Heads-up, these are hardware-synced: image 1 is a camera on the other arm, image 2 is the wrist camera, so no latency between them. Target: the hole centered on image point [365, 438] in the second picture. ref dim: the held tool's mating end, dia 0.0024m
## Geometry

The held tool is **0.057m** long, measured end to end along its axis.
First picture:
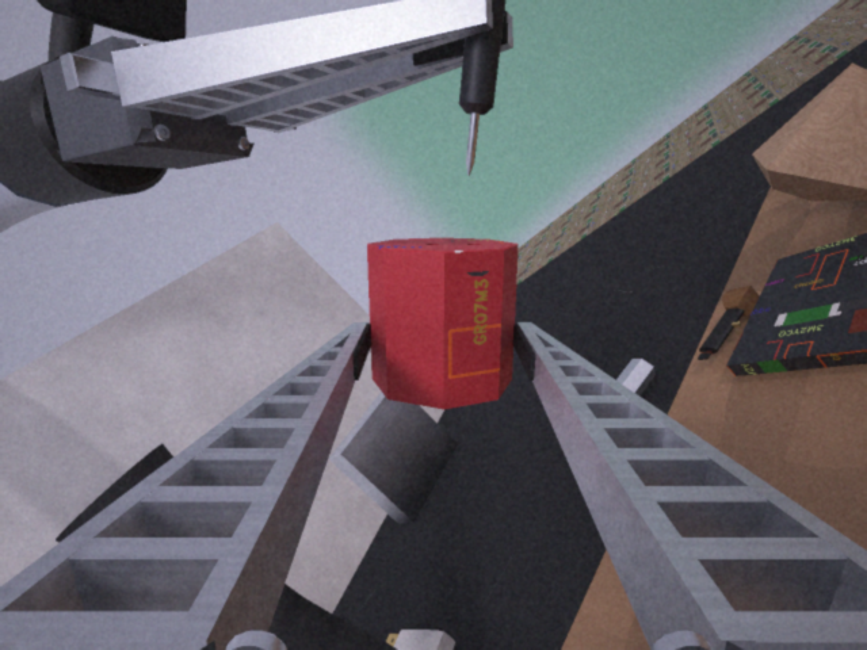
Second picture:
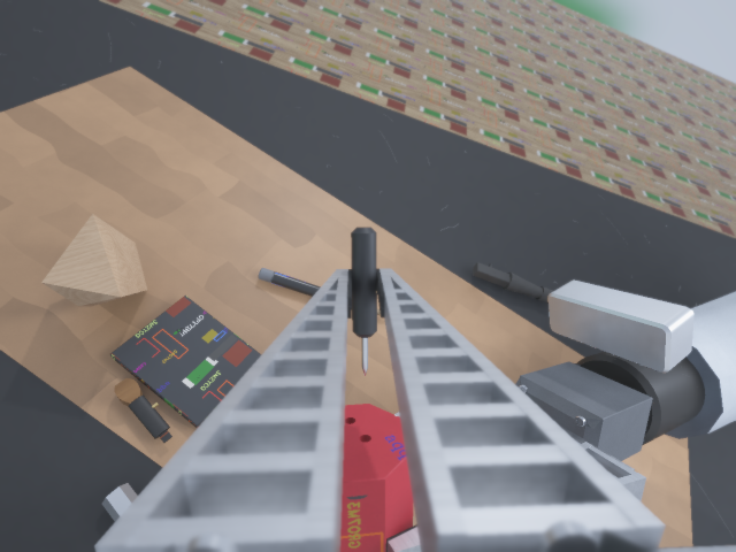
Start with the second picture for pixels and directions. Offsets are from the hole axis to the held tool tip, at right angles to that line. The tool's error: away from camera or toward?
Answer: Away from the camera.
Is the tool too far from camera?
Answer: Yes
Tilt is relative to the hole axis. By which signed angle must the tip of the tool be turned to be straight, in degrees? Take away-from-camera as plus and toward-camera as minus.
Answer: +6°
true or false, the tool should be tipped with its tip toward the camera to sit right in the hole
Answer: false
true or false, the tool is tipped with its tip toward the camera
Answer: true
